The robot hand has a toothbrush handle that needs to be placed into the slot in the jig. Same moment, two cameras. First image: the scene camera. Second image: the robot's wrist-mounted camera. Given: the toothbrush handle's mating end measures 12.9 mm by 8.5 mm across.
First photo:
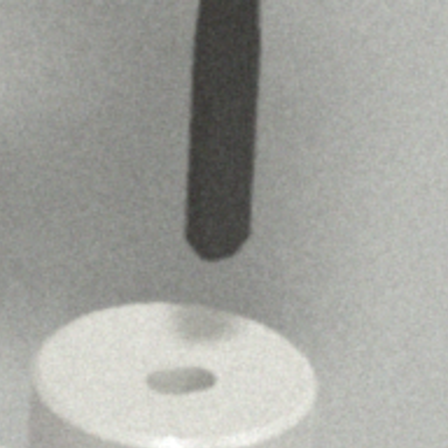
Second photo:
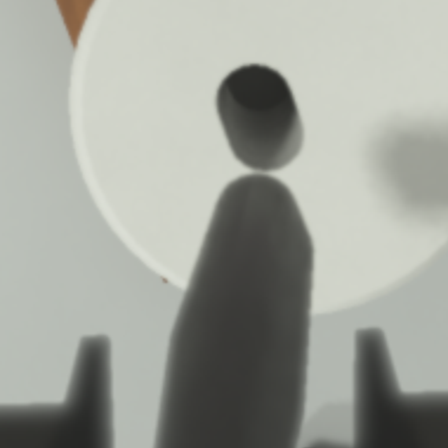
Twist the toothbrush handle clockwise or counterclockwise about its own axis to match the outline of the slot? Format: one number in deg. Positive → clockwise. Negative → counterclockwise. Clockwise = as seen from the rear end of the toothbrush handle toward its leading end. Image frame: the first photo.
3
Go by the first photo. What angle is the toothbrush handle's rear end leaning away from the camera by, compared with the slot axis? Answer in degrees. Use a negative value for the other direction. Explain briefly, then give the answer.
If it were straight, the toothbrush handle would be seen about 62° from end-on
It's seen about 57° from end-on
Its rear end leans 62 - 57 = 5° towards the camera, so its leading end points away from the camera
Final answer: -5
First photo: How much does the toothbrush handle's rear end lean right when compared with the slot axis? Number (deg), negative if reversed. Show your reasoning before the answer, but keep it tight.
Leading end at (216, 252)
50 mm back along its center line: (228, 20)
If it were straight, that would be at (236, 10)
The difference has a component of 7.4 px left
At about 5.55 px/mm, that's 7.4 / 5.55 = 1.3 mm
Its rear end leans asin(1.3 / 50) = 1° that way, so its leading end points right
Final answer: -1
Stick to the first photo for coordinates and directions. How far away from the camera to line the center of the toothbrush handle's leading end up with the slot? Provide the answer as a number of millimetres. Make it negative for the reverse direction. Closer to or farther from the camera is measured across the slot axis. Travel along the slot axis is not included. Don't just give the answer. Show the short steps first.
The first photo: leading end at (216, 252), slot at (181, 380)
The second photo: leading end at (266, 222), slot at (260, 118)
Let g be the gap along the axis, d the offset away from the first photo's camera, and s the offset to the right in the first photo
s ≈ 4.8 mm
In the first photo it looks 24.6 mm out along the axis: 0.86 g + 0.51 d = 24.6
In the second photo it looks -0.5 mm across the axis (right is positive): 0.97 d - 0.24 s = -0.5
Solving: g = 28.2 mm, d = 0.7 mm
Final answer: -0.7
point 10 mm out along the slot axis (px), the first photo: (184, 335)
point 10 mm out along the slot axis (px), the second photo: (262, 137)
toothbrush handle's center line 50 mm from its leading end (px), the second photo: (232, 404)
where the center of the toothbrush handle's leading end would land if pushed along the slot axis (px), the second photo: (260, 156)
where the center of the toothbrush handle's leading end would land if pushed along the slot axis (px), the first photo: (206, 380)
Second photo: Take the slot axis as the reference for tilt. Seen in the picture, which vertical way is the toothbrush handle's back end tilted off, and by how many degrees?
Up, 2°
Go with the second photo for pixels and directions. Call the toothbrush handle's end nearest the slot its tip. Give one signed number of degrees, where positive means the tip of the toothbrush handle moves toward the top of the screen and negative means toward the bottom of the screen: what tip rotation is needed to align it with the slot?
2
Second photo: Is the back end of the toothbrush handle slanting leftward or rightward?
It slants leftward.
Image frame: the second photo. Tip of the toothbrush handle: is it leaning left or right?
Right.
